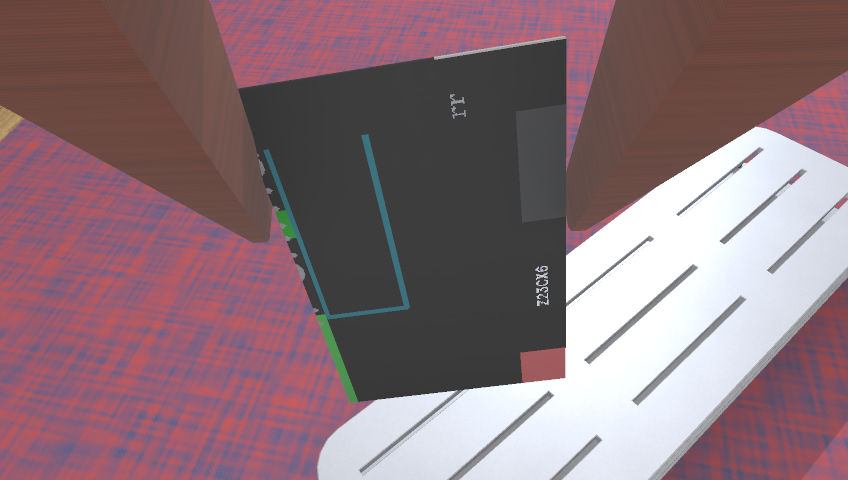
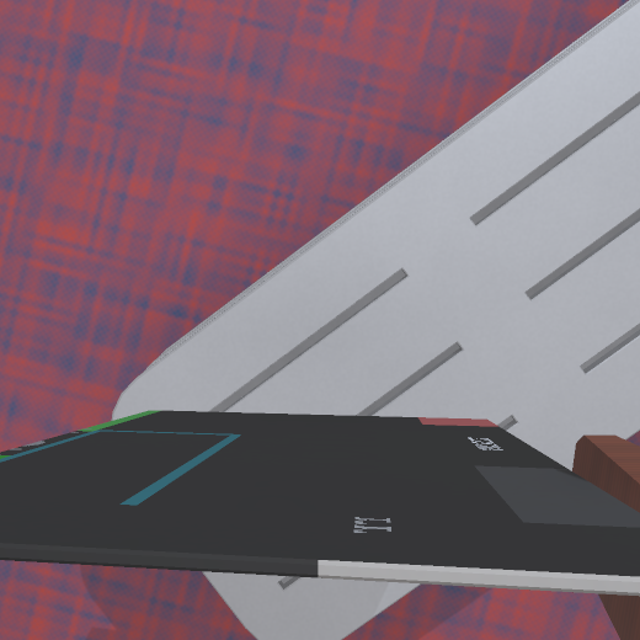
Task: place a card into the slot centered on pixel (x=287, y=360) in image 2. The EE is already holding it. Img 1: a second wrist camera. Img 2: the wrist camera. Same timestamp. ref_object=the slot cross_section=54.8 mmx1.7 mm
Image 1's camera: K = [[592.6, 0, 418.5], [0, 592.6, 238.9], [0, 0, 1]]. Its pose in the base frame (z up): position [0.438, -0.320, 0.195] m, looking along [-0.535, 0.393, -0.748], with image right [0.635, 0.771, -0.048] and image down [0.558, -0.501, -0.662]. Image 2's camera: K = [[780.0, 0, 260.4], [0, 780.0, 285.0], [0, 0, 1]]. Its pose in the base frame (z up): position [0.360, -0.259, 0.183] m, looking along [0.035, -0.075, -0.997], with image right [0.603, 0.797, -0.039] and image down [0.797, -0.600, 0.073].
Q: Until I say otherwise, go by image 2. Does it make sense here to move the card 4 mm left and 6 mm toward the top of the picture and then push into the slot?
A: Not yet. Swing the card's tail end 5.8 deg right and 8.7 deg toward the bottom of the picture, pivoting on its tip. Turn it 37.2 deg counterclockwise, as seen from its tail end. Then make that move, and push it straight in.
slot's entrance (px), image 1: (439, 409)
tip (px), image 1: (456, 389)
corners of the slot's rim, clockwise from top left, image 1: (361, 468), (504, 352), (508, 356), (364, 473)
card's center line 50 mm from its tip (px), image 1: (426, 237)
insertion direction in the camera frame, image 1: [0.05, 0.66, 0.75]
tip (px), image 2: (313, 417)
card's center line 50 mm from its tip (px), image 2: (276, 462)
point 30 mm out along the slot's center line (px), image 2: (285, 393)
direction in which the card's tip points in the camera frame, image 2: [0.14, 0.08, 0.99]
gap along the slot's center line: 22 mm
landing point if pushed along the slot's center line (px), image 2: (310, 389)
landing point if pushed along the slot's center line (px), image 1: (456, 426)
